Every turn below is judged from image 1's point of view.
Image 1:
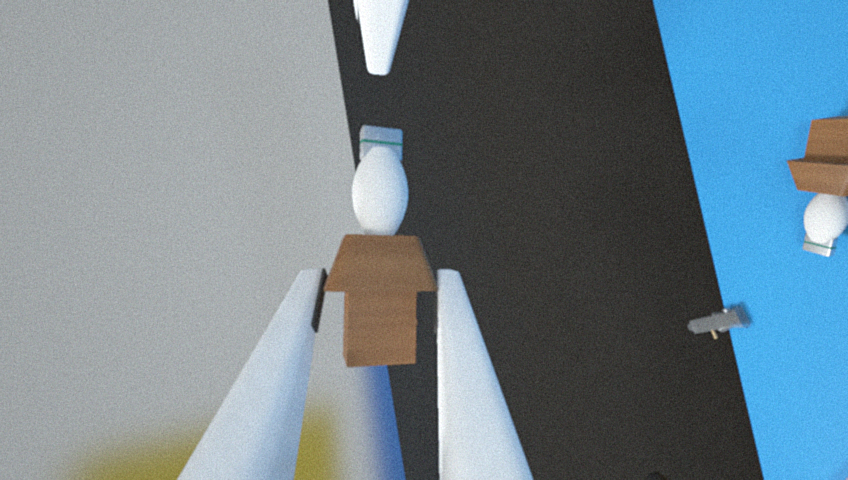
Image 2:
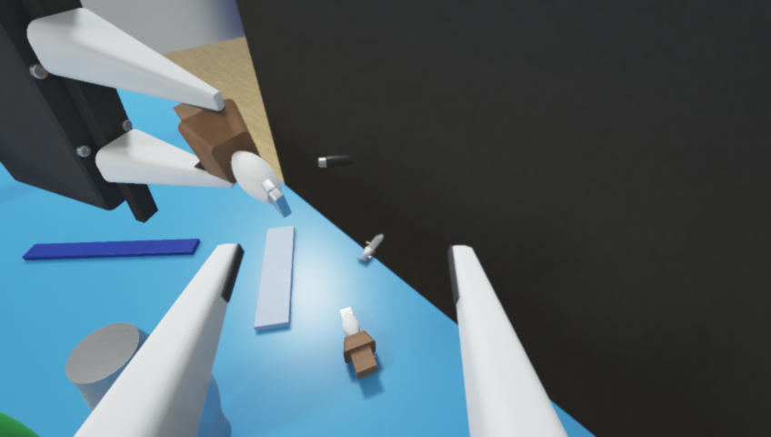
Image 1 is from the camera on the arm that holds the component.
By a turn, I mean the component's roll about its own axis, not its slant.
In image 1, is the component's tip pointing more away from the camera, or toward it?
Away
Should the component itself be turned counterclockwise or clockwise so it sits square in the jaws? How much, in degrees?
16° counterclockwise
